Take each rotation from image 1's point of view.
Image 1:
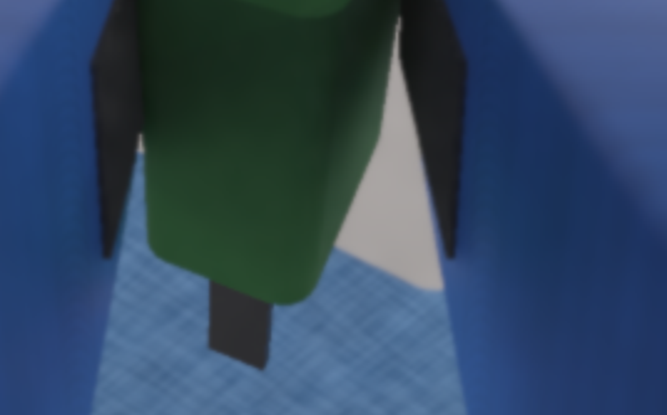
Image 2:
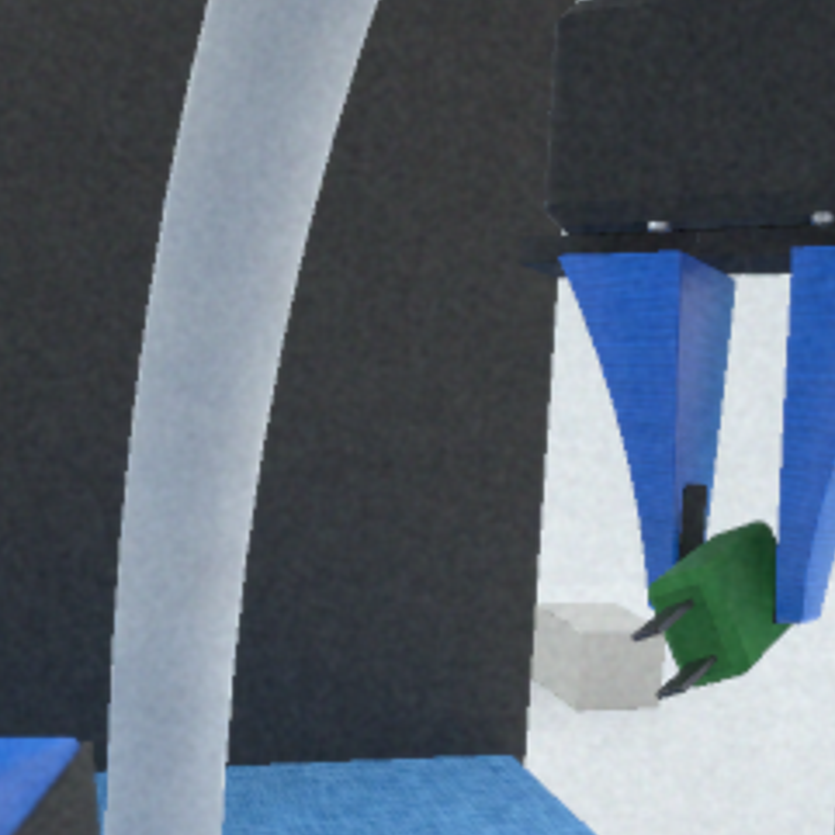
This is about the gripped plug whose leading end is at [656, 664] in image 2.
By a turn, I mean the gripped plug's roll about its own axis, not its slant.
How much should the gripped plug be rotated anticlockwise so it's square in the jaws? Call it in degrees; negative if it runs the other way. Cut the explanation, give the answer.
+22
